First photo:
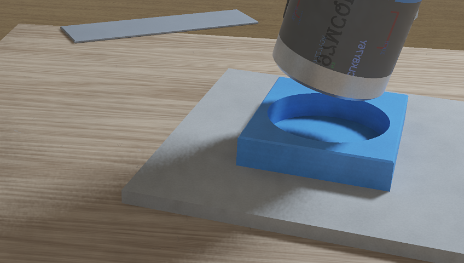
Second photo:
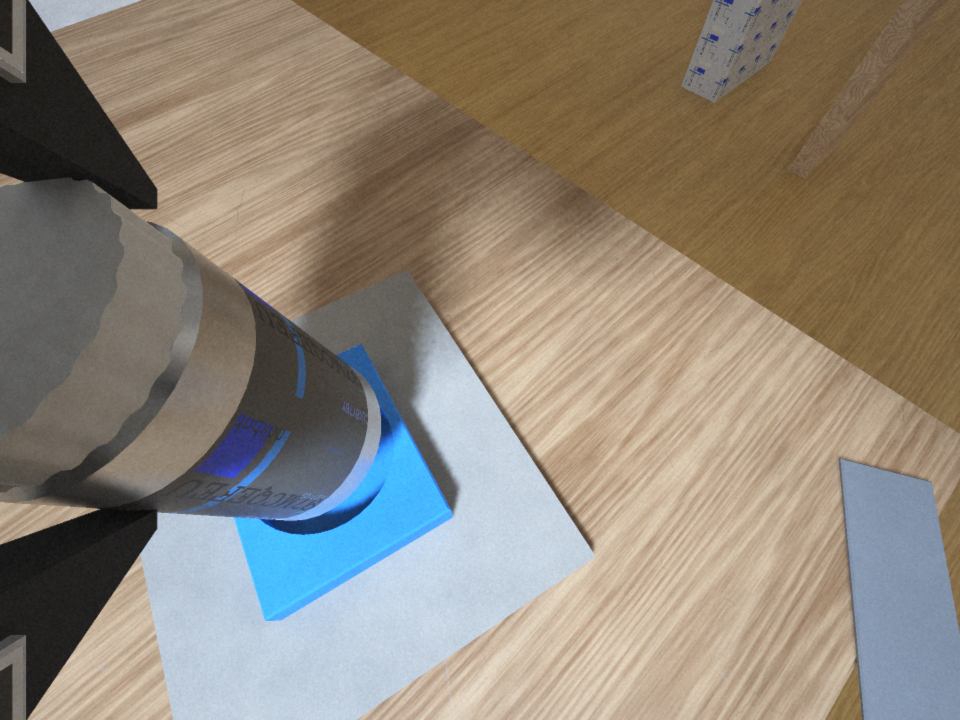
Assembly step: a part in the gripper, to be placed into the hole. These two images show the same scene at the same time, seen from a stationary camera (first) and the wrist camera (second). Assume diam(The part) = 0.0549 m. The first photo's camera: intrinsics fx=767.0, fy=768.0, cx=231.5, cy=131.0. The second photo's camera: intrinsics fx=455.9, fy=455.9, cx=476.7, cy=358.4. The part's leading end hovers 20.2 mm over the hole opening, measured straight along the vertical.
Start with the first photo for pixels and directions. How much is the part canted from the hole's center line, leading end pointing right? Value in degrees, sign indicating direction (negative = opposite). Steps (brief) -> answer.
Leading end at (327, 74)
30 mm back along its center line: (349, 14)
If it were straight, that would be at (333, 11)
The difference has a component of 15.7 px right
At about 2.24 px/mm, that's 15.7 / 2.24 = 7.0 mm
Its top leans asin(7.0 / 30) = 13° that way, so its leading end points left
Answer: -13

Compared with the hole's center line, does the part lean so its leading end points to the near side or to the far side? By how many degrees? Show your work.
If it were straight, the part would be seen about 70° from end-on
It's seen about 70° from end-on
Its top leans 70 - 70 = 0°
Answer: 0°

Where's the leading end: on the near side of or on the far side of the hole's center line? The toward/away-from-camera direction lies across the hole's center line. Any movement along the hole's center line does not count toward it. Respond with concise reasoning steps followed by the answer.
The first photo: leading end at (327, 74), hole at (328, 116)
The second photo: leading end at (308, 436), hole at (317, 454)
Let g be the gap along the axis, d the offset away from the first photo's camera, and s the offset to the right in the first photo
s ≈ -2.5 mm
In the first photo it looks 19.4 mm out along the axis: 0.92 g + 0.39 d = 19.4
In the second photo it looks 6.6 mm out along the axis: 0.44 g - 0.88 d + 0.18 s = 6.6
Solving: g = 20.2 mm, d = 2.1 mm
Answer: far side

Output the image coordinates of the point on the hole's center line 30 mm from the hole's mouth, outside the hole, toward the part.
(334, 56)

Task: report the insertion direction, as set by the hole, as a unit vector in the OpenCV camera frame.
[-0.04, 0.91, 0.42]

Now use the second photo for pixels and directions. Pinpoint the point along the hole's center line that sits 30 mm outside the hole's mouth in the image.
(288, 425)

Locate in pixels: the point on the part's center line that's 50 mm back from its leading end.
(197, 393)

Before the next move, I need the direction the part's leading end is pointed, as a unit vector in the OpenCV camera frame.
[0.20, 0.36, 0.91]

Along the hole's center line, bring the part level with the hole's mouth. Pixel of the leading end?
(325, 454)

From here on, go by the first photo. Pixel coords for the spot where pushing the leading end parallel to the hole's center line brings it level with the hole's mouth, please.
(323, 113)

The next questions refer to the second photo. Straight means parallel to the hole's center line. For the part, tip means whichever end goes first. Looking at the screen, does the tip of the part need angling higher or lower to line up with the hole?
Lower

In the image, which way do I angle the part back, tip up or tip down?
Tip down
